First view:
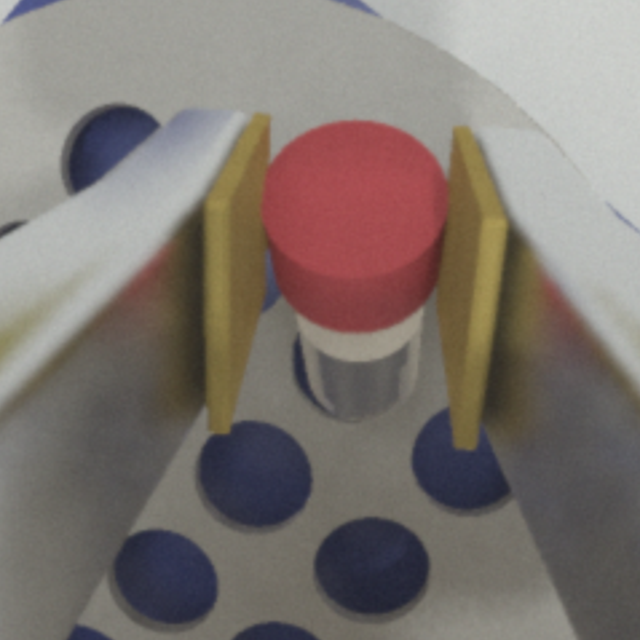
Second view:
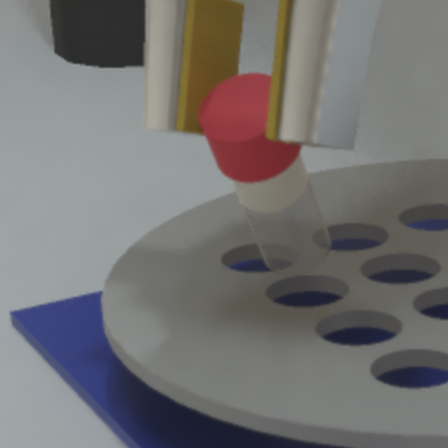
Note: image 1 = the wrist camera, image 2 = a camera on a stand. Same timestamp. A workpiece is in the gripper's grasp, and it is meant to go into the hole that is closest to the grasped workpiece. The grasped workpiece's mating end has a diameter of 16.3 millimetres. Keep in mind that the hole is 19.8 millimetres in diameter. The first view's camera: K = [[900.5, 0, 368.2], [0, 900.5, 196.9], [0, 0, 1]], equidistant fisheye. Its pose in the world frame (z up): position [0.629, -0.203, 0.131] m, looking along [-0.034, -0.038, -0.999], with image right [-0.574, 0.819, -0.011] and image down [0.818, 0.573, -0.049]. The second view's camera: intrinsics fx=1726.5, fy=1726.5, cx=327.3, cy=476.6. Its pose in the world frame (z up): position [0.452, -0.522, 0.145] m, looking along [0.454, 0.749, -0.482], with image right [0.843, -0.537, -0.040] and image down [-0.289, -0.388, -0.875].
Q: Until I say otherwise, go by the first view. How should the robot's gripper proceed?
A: Tilt the workpiece's rear end 30° down in the image, pivoting on its tip. Move the workpiece 0.002 m left. Then push it straight in.
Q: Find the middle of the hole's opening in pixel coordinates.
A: [351, 363]
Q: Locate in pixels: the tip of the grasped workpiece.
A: [362, 372]
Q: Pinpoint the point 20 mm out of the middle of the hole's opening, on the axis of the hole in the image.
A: [346, 382]
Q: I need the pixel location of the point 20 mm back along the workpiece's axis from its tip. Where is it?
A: [359, 314]
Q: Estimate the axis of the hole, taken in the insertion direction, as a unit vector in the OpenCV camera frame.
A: [0.01, 0.05, 1.00]
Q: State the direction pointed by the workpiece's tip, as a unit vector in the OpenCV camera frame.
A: [0.01, 0.55, 0.84]
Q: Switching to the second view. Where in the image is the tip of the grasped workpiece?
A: [297, 250]
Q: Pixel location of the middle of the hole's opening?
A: [307, 290]
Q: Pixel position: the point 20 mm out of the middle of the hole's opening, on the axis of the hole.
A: [303, 210]
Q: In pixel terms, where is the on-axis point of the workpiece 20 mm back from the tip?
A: [276, 195]
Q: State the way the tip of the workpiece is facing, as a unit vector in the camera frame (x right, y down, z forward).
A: [0.23, 0.52, 0.82]
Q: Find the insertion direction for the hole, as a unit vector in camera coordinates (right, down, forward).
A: [0.04, 0.88, 0.48]
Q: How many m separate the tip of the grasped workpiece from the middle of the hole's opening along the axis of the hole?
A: 0.010 m
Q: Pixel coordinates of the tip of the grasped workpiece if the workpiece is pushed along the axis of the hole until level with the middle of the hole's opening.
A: [299, 289]
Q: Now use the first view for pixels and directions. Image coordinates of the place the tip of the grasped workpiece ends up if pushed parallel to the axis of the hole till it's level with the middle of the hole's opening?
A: [363, 363]
